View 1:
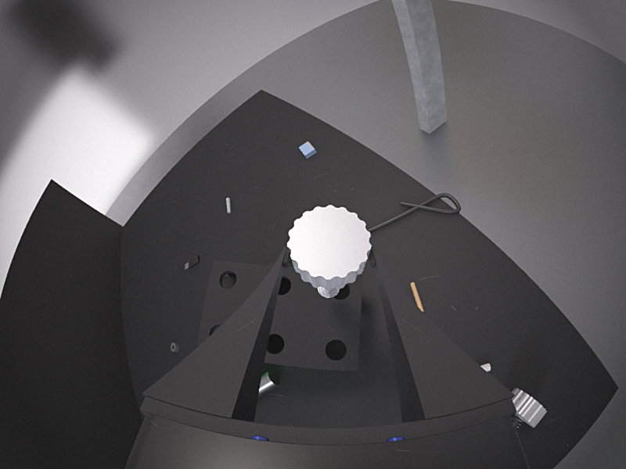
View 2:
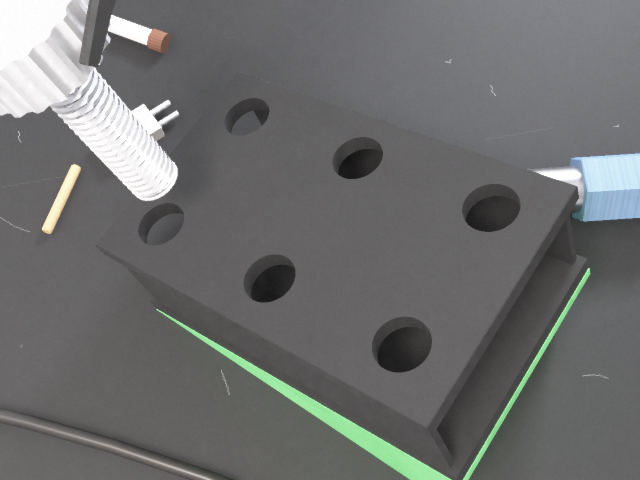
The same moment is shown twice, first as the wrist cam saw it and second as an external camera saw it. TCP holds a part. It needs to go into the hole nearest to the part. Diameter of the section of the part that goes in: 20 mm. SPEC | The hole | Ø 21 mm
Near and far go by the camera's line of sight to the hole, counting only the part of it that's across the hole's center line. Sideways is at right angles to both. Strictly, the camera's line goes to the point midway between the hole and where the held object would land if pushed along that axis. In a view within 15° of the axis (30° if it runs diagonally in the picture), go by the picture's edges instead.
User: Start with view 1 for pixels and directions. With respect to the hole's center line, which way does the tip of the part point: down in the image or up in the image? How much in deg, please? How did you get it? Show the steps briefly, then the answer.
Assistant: Tip at (328, 287)
50 mm back along its center line: (329, 266)
If it were straight, that would be at (328, 269)
The difference has a component of 3.2 px up in the image
At about 1.32 px/mm, that's 3.2 / 1.32 = 2.4 mm
Its tail end leans asin(2.4 / 50) = 3° that way, so its tip points down in the image
Final answer: Down, 3 degrees
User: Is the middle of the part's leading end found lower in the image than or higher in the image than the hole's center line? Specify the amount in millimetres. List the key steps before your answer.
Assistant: Tip at (328, 287), hole at (340, 289)
Gap along the axis ≈ 28.7 mm
Pushed straight in, it lands at (329, 294)
Its miss has a component of 4.9 px down in the image
Scale that way ≈ 0.96 px/mm
Offset = 4.9 / 0.96 = 5.1 mm
Final answer: Lower, 5.1 mm
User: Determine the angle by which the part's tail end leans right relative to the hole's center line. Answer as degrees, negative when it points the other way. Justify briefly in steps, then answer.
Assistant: Tip at (328, 287)
50 mm back along its center line: (329, 266)
If it were straight, that would be at (328, 269)
The difference has a component of 0.9 px right
At about 1.4 px/mm, that's 0.9 / 1.4 = 0.6 mm
Its tail end leans asin(0.6 / 50) = 1° that way, so its tip points left
Final answer: 1
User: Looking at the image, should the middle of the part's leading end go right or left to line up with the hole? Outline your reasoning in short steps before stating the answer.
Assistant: Tip at (328, 287), hole at (340, 289)
Gap along the axis ≈ 28.7 mm
Pushed straight in, it lands at (329, 294)
Its miss has a component of 11.2 px left
Scale that way ≈ 0.99 px/mm
Offset = 11.2 / 0.99 = 11.3 mm
Final answer: Right
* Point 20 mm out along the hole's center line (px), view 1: (340, 284)
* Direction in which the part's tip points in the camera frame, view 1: [0.01, 0.48, 0.88]
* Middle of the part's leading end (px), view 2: (155, 180)
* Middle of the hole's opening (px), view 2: (161, 223)
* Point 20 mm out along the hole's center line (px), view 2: (138, 196)
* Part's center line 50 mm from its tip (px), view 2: (82, 99)
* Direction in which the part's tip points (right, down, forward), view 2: [0.34, 0.50, 0.80]
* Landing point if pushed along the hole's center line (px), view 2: (187, 221)
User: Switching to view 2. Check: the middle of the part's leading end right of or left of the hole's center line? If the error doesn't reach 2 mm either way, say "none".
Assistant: Right
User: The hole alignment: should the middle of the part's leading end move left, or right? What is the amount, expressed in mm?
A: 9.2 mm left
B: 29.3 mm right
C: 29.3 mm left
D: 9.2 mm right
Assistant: A
